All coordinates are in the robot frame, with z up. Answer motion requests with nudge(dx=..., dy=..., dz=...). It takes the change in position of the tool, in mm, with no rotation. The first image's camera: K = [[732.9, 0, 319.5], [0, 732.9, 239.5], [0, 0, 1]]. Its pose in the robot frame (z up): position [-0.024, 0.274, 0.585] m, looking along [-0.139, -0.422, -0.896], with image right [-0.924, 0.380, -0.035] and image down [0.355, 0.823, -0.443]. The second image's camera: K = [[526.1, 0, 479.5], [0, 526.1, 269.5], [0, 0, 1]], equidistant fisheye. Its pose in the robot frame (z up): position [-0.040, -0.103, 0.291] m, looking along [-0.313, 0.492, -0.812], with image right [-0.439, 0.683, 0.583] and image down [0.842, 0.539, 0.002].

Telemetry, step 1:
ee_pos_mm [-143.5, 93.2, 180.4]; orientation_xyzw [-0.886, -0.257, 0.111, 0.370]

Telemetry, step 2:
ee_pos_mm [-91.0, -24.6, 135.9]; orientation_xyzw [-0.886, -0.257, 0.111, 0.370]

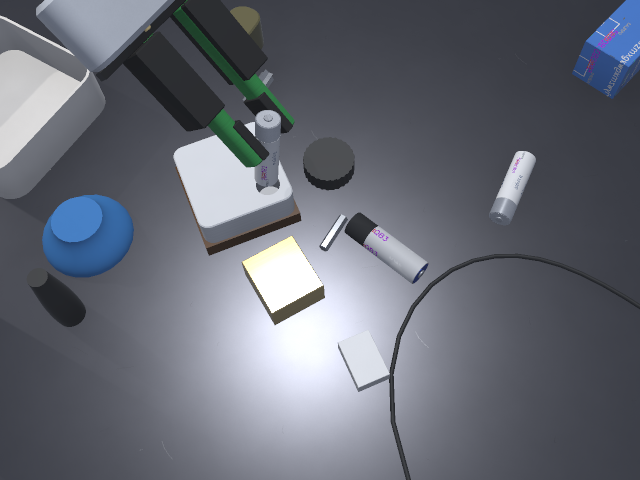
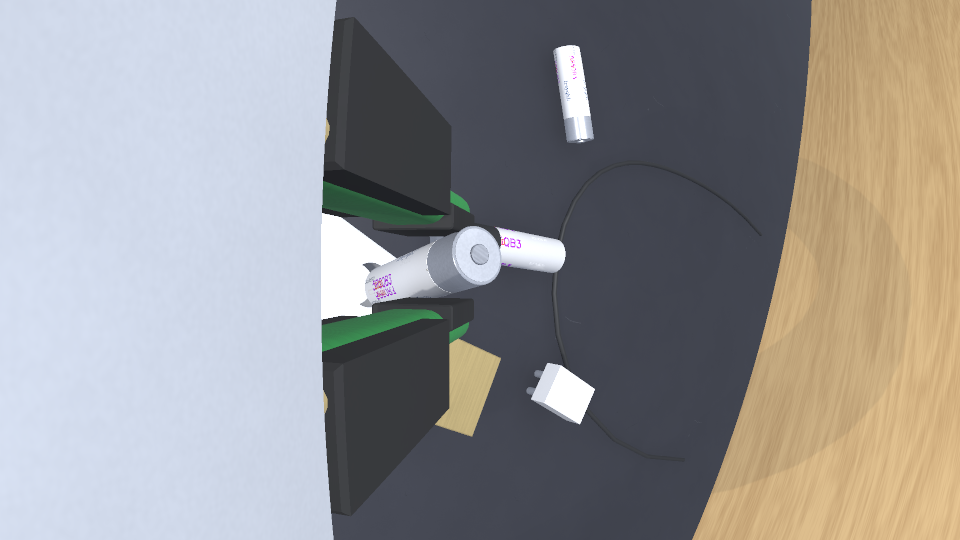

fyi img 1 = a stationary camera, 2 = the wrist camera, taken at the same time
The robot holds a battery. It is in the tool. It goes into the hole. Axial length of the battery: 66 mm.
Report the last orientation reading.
[-0.886, -0.257, 0.111, 0.370]

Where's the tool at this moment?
[-91.0, -24.6, 135.9]

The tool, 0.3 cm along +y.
nudge(dx=0.0, dy=3.0, dz=0.0)

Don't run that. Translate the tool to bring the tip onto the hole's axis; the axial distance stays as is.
nudge(dx=-0.5, dy=-1.3, dz=0.0)

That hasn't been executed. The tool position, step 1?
[-143.5, 93.2, 180.4]
